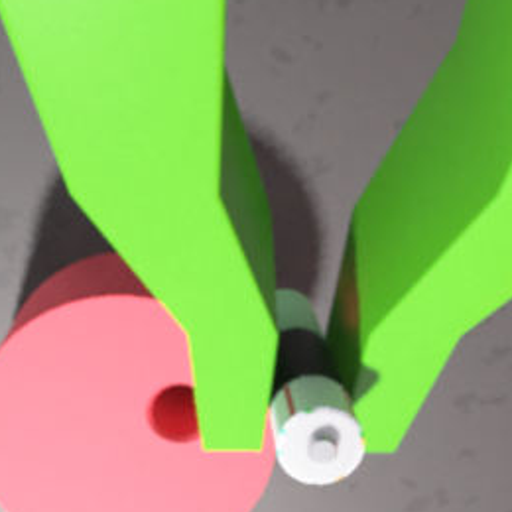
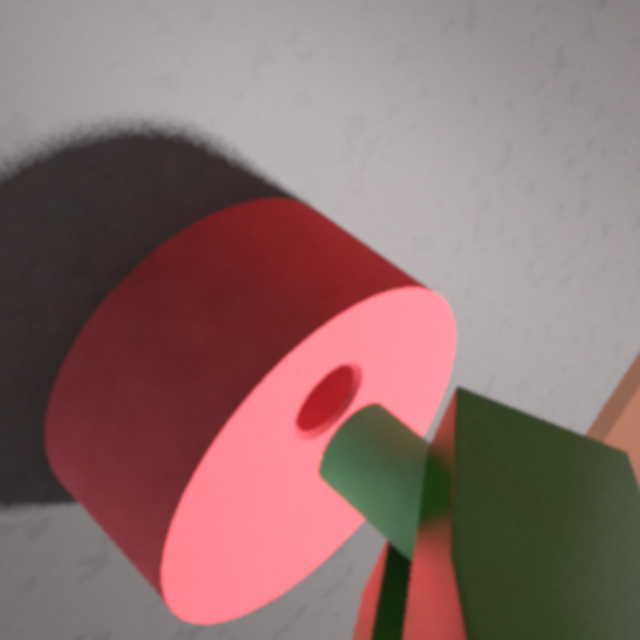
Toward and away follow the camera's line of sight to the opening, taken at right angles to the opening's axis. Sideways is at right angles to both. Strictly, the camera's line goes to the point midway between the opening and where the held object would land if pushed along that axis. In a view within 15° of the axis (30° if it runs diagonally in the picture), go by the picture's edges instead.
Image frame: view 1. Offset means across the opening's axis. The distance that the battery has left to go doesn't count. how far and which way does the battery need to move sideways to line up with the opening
20 mm left
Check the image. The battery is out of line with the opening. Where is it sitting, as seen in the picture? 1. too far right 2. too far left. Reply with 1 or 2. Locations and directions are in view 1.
1
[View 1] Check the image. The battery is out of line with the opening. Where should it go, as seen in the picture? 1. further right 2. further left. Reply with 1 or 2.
2
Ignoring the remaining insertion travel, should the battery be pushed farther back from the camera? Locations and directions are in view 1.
Yes.
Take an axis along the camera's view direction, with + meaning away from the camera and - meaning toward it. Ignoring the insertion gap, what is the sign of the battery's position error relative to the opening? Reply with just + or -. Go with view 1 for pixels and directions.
-
